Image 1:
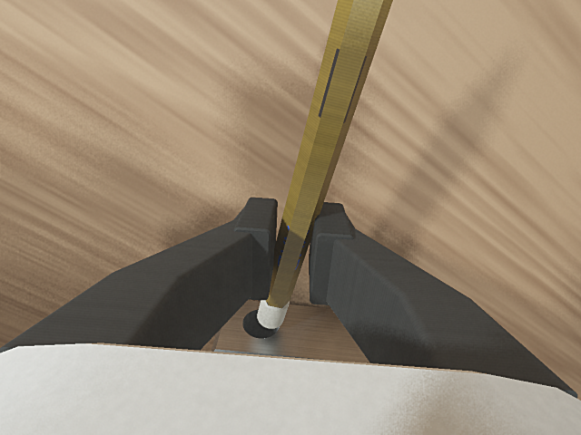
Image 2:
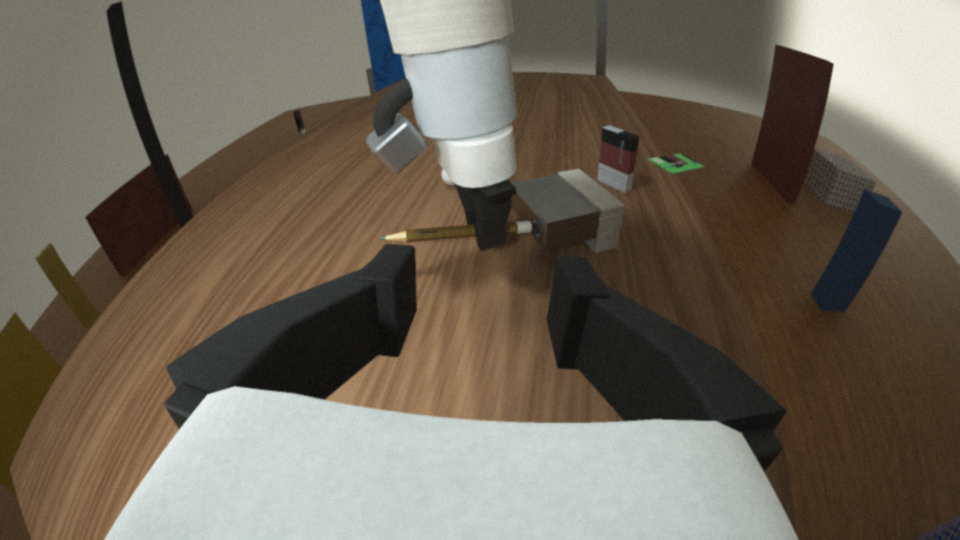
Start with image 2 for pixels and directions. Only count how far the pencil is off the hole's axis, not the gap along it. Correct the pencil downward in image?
Yes

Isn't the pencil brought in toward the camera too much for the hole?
No

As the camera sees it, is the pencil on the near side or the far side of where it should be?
the far side

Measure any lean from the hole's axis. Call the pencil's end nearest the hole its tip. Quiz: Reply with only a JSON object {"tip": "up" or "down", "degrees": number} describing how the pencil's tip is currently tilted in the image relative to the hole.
{"tip": "down", "degrees": 9}

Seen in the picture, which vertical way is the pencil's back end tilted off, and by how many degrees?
Up, 9°

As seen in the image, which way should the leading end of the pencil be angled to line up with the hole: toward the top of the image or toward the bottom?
top
